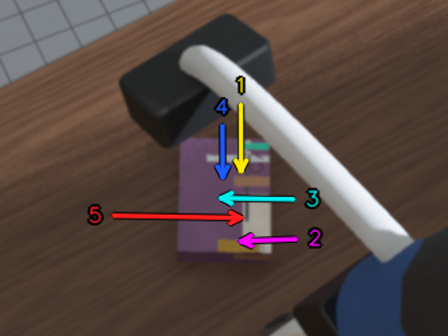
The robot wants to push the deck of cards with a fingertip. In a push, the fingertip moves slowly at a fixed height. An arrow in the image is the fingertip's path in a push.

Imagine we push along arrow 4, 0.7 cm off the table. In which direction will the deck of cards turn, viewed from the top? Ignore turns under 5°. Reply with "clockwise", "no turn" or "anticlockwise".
no turn
